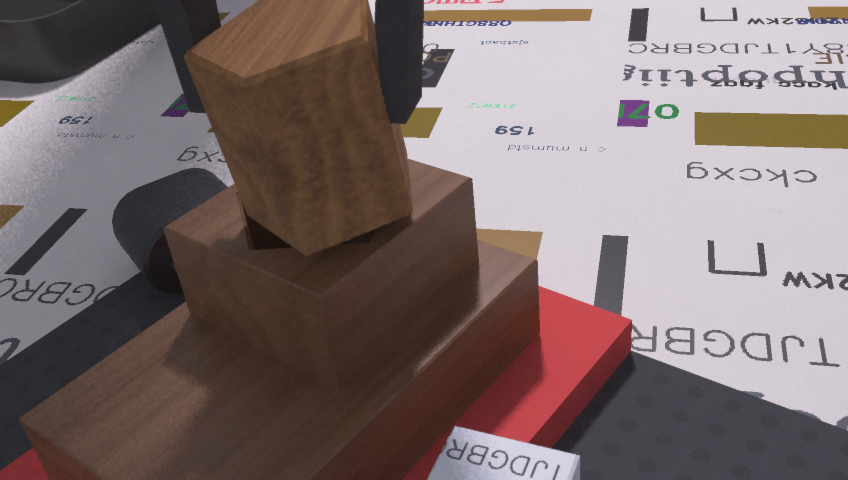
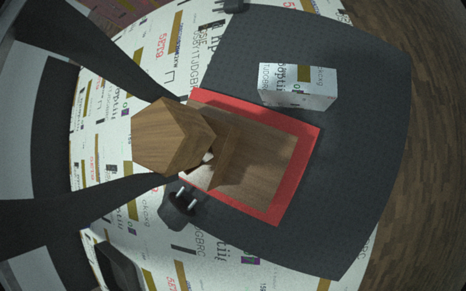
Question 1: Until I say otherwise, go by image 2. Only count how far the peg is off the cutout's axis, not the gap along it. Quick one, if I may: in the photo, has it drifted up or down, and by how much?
Up, 6 mm

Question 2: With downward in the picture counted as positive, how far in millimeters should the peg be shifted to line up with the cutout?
+6 mm

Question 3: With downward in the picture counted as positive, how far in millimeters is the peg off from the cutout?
-6 mm

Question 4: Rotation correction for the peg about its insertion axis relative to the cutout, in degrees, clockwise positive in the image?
+23

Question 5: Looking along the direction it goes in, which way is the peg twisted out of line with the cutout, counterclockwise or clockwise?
It's twisted 23° counterclockwise out of line.

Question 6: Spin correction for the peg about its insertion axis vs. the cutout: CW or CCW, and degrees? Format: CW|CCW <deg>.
CW 23

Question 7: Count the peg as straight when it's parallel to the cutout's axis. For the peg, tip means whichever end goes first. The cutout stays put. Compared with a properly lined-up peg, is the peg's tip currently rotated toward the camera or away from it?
The tip is rotated 5° away from the camera.

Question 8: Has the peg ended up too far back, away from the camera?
No

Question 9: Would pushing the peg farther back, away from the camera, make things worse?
No

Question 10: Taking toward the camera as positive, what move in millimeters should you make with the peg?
-1 mm

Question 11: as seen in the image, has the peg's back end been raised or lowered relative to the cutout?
it's been lowered.
